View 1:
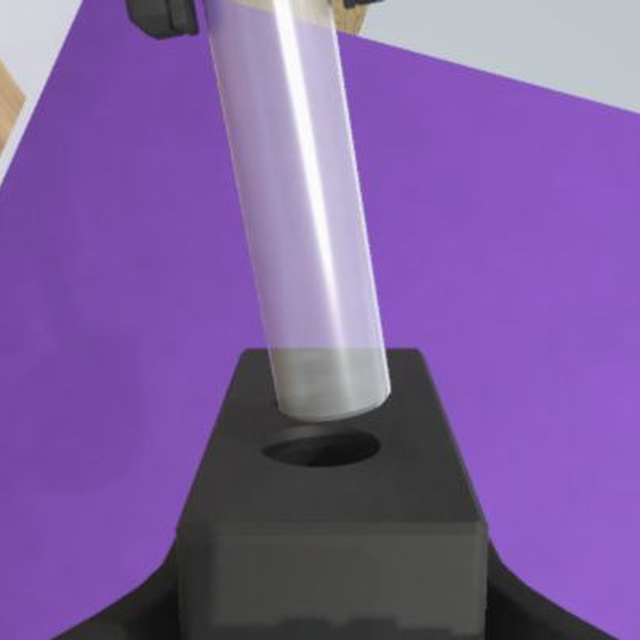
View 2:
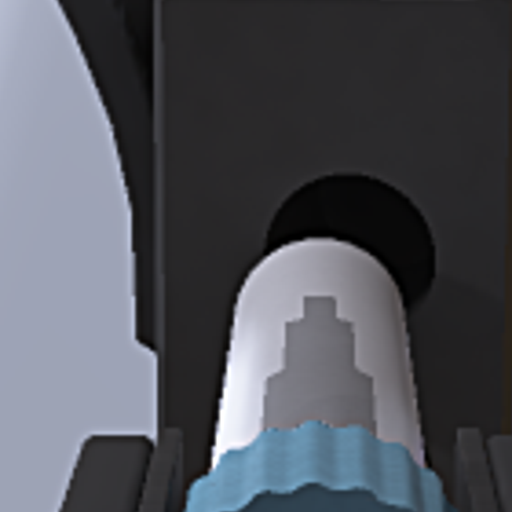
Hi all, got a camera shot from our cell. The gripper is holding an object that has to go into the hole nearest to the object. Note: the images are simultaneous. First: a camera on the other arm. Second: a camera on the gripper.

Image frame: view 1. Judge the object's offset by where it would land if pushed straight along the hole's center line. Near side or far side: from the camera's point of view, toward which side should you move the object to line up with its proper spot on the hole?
Near side
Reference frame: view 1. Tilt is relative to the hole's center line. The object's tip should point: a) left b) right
a
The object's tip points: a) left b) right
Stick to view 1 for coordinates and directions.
b
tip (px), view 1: (335, 403)
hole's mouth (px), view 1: (320, 445)
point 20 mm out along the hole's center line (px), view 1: (319, 312)
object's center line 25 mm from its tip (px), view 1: (307, 240)
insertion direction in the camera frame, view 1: [0.00, 0.96, 0.28]
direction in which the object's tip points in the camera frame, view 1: [0.16, 0.95, 0.27]
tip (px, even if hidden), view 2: (319, 318)
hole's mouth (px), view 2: (349, 258)
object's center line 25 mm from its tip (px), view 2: (319, 391)
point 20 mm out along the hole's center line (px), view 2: (317, 306)
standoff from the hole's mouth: 4.7 mm
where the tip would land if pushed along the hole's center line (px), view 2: (327, 307)
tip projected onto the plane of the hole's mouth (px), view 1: (335, 433)
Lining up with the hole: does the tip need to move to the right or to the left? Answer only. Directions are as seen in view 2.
right
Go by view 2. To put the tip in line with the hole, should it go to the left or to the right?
right
